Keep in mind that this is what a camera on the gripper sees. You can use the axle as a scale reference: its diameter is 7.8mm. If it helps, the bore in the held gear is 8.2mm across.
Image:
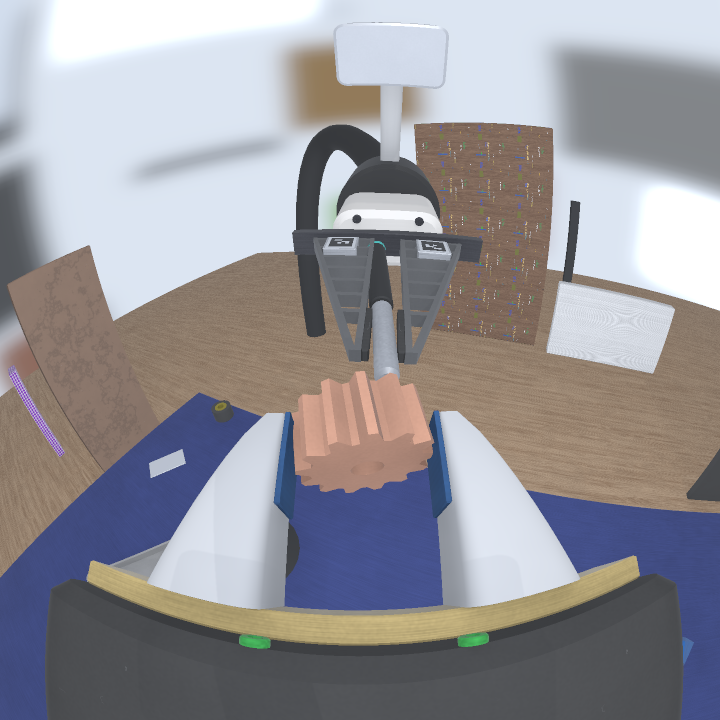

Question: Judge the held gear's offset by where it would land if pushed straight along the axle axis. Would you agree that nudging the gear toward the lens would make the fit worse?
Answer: Yes
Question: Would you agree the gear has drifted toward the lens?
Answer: Yes
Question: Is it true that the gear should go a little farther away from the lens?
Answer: Yes
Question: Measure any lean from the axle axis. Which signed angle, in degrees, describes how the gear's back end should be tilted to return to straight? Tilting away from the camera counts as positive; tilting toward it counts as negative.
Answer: -5°
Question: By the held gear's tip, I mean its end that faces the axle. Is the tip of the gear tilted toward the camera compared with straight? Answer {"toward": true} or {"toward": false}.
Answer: {"toward": true}
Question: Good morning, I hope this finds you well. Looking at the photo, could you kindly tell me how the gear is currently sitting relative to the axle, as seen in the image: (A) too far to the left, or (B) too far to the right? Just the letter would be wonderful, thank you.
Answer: A
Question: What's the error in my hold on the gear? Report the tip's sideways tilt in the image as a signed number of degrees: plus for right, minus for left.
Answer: -9°
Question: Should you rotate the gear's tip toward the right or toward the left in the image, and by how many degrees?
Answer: Toward the right, 9°
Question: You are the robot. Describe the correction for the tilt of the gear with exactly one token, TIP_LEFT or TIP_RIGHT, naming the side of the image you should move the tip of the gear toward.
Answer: TIP_RIGHT
